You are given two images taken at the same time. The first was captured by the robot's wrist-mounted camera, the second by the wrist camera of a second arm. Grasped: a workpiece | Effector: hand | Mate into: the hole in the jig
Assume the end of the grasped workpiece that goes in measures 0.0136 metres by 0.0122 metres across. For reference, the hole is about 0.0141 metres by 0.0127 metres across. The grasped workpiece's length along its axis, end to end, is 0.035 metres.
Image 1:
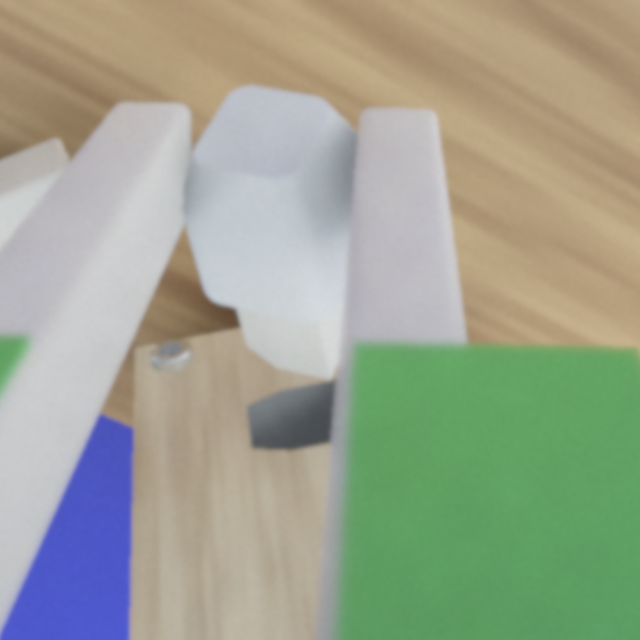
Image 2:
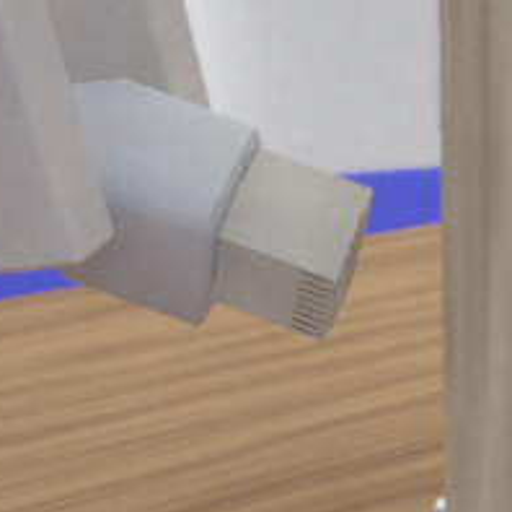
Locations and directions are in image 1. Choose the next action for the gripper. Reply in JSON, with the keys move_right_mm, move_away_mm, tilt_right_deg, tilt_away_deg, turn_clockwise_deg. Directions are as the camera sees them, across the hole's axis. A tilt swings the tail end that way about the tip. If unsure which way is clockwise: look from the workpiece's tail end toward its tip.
{"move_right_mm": -3.2, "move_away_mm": 1.5, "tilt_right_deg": 2, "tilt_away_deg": 20, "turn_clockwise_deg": -31}
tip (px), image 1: (305, 328)
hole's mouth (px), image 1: (296, 417)
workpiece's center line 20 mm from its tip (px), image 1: (282, 221)
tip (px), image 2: (347, 273)
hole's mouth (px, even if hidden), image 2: (472, 296)
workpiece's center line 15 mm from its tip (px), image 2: (216, 225)
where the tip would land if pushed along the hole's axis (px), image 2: (475, 274)
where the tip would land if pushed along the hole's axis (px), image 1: (320, 419)
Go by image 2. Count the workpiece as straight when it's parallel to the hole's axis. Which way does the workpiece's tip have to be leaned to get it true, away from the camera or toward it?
Toward
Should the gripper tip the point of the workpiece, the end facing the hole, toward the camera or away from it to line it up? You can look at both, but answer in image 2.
Toward the camera
